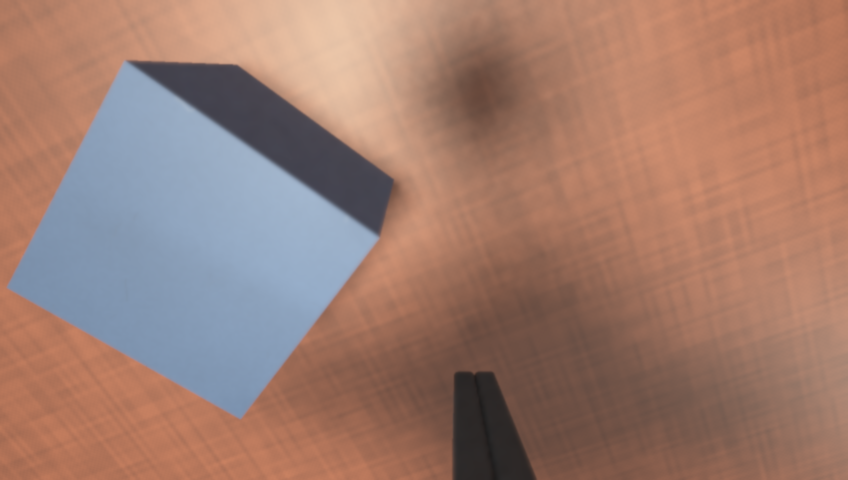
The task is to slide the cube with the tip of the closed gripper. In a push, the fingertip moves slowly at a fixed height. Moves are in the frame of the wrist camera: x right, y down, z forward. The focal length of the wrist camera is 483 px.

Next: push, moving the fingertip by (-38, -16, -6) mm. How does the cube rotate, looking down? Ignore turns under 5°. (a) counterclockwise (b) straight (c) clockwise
c

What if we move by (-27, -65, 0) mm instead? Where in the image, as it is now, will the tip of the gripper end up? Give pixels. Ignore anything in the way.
(333, 69)

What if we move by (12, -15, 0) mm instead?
(534, 321)

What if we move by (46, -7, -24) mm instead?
(793, 406)

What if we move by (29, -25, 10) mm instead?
(601, 269)
